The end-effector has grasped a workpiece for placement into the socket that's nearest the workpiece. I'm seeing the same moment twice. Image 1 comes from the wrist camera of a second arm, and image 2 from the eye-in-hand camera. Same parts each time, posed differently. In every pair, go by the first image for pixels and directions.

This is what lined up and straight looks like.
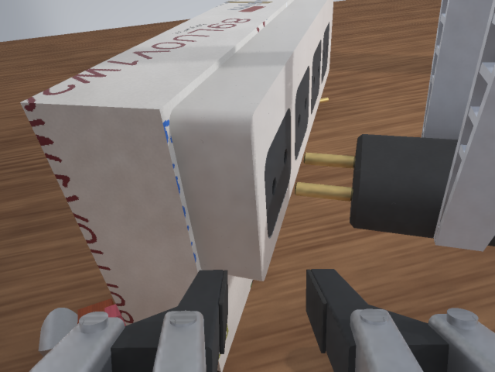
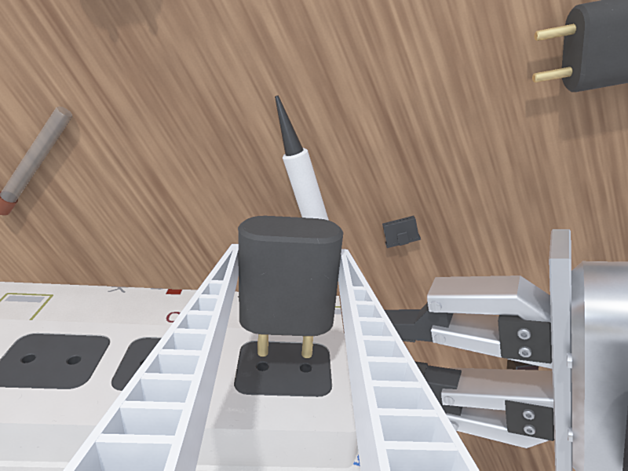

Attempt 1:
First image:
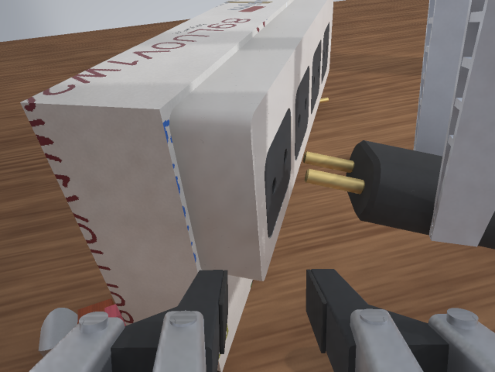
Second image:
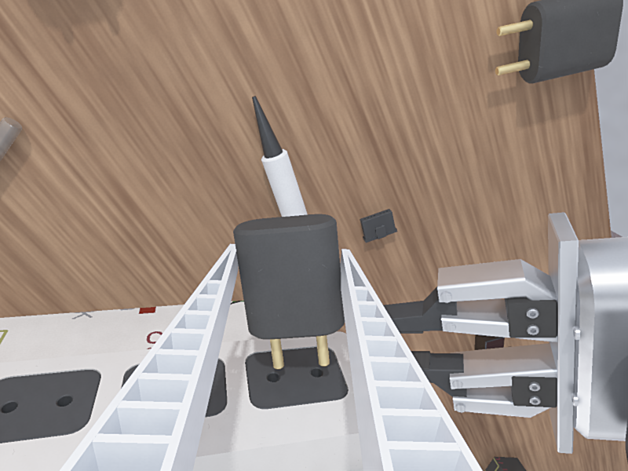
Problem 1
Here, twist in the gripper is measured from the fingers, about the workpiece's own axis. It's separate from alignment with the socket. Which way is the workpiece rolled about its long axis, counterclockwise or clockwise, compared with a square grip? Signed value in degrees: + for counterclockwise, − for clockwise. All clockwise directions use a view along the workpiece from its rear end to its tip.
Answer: -4.5
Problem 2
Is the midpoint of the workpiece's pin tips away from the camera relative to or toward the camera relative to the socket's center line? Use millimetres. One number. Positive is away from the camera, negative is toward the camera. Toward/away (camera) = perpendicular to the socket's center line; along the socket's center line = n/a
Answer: -3
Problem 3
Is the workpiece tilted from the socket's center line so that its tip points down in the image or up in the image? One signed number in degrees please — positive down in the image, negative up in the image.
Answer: -6.6
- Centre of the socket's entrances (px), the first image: (280, 170)
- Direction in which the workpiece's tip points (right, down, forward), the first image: [-0.98, -0.21, 0.05]

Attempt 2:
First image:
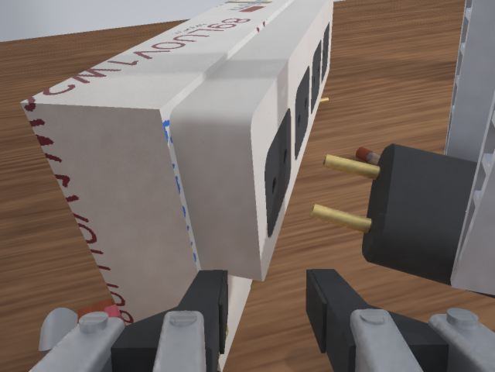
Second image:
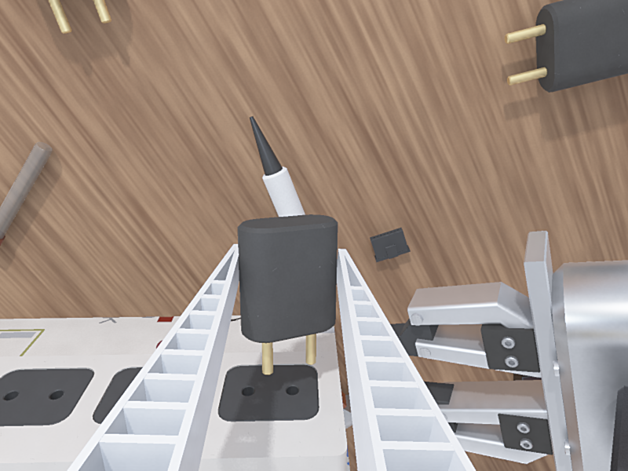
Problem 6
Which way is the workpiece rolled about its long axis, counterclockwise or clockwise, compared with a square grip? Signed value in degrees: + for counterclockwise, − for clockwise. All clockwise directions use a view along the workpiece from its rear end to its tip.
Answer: +22.2
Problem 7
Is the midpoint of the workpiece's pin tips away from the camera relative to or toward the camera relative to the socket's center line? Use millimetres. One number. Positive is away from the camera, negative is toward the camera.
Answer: -8
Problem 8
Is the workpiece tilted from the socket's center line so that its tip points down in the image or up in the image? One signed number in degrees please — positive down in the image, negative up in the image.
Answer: -8.7
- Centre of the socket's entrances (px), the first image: (280, 170)
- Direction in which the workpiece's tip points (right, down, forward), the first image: [-0.95, -0.25, 0.18]
